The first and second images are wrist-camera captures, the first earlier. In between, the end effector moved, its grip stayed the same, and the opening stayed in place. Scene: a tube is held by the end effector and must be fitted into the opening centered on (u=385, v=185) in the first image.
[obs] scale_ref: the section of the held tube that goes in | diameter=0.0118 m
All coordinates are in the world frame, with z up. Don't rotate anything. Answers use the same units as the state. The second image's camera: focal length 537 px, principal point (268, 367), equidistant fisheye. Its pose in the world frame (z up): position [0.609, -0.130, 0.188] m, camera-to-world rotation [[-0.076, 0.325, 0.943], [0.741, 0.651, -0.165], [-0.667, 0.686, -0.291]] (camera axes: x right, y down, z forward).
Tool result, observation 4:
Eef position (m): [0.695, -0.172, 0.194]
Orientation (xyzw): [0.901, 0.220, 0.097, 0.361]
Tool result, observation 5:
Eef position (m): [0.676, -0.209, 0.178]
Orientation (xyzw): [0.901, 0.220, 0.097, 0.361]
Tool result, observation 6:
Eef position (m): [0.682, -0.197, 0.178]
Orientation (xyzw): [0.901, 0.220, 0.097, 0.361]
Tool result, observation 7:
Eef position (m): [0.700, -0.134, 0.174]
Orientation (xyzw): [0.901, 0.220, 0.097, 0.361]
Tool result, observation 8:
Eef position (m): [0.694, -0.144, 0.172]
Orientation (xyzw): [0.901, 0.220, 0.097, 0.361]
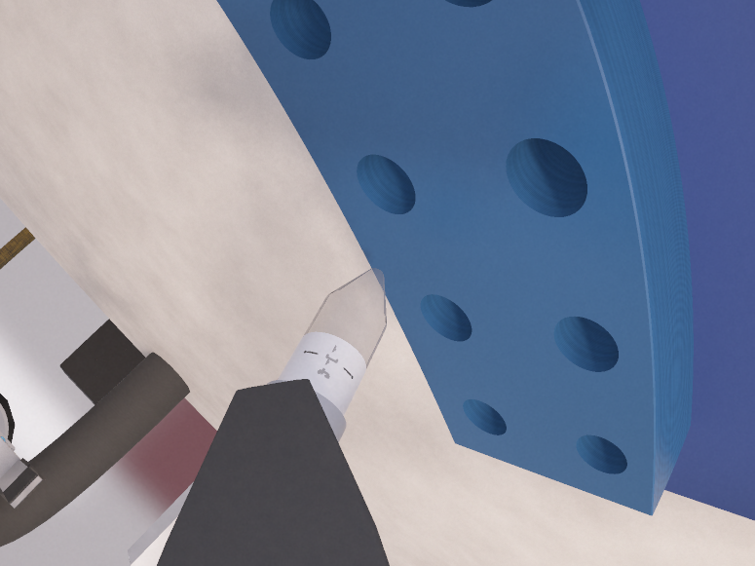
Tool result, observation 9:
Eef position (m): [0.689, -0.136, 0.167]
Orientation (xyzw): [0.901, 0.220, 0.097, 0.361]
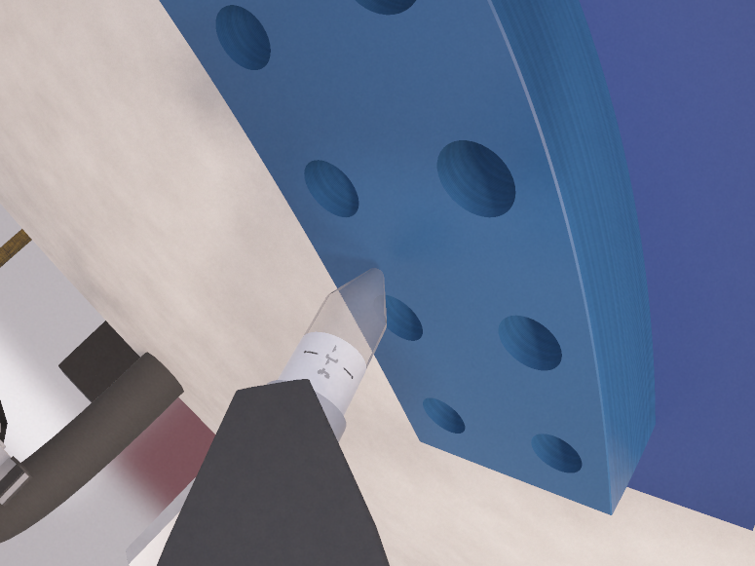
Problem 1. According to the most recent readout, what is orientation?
[0.901, 0.220, 0.097, 0.361]
